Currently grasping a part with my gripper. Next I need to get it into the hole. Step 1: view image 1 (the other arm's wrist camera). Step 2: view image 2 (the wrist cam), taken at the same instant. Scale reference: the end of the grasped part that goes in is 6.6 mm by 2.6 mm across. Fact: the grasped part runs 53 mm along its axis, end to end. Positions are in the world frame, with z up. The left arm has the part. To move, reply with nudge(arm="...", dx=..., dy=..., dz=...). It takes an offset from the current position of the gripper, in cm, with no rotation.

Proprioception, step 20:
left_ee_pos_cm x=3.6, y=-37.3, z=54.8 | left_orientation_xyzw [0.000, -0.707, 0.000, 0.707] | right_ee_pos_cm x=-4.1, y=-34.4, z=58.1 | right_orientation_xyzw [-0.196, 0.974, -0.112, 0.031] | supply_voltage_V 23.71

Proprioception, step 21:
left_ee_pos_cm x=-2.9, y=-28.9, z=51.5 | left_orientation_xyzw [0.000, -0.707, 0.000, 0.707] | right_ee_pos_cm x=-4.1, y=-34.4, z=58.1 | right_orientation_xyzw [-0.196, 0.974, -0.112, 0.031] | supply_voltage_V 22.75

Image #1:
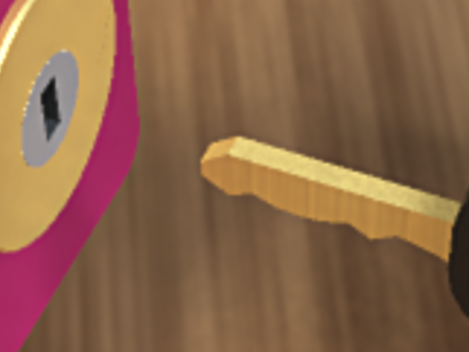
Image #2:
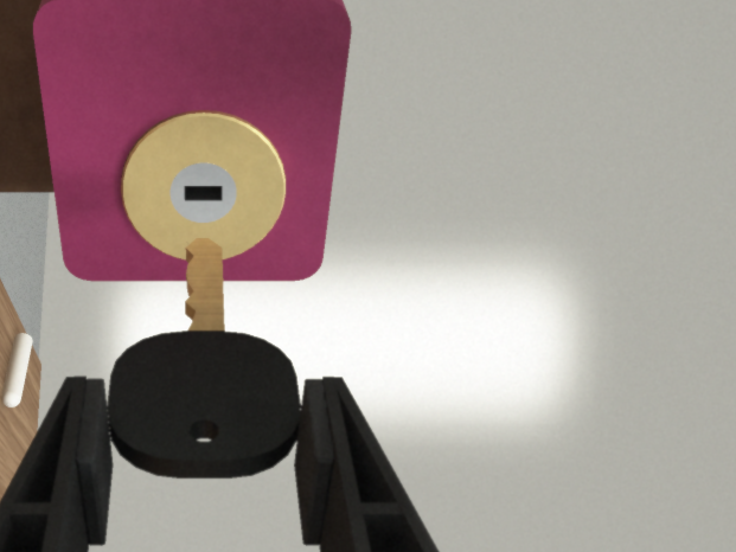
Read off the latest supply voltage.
22.75 V
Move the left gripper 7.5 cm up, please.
nudge(arm="left", dx=0.0, dy=0.0, dz=7.5)
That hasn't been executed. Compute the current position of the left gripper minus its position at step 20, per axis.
x=-6.5, y=8.4, z=-3.3
